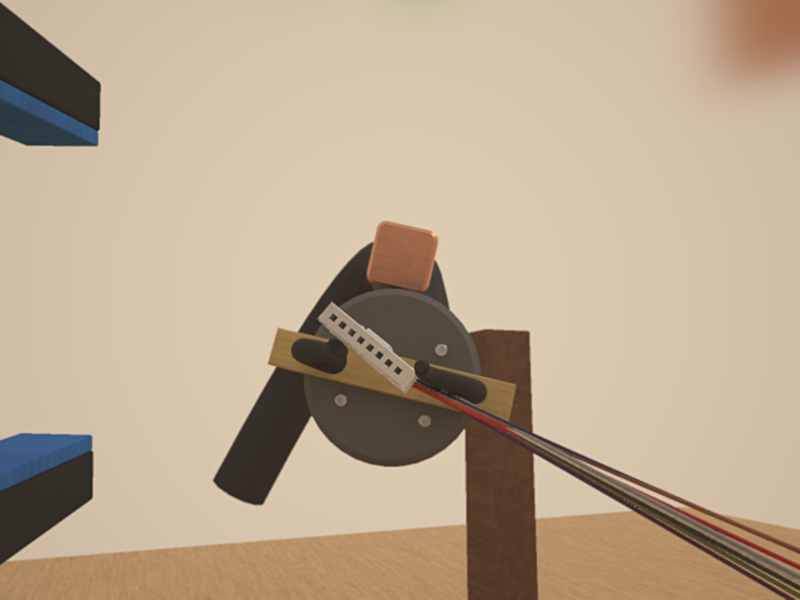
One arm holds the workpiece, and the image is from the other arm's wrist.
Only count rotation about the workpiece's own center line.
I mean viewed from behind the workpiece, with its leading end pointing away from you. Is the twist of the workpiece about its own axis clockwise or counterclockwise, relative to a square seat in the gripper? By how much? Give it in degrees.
Counterclockwise, 26°
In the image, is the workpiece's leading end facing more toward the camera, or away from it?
Toward
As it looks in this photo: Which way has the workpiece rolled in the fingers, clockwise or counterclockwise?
Clockwise
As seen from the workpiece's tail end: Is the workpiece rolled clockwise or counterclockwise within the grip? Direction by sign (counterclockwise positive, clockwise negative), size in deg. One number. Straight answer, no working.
26
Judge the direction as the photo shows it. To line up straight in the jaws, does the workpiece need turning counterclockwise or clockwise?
Counterclockwise
